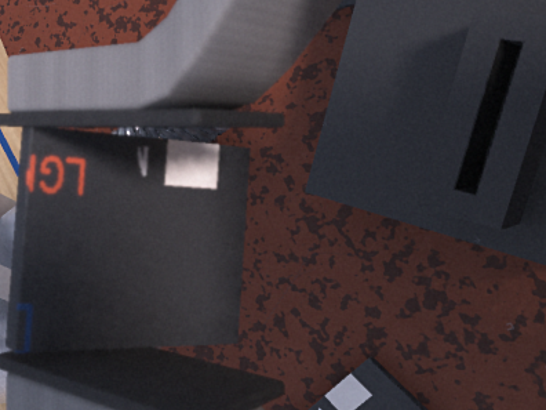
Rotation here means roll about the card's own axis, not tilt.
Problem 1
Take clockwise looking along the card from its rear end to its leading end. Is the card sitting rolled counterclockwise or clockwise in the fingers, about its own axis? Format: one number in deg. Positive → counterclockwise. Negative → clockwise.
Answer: -1

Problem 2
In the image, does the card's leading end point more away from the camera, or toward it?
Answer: away
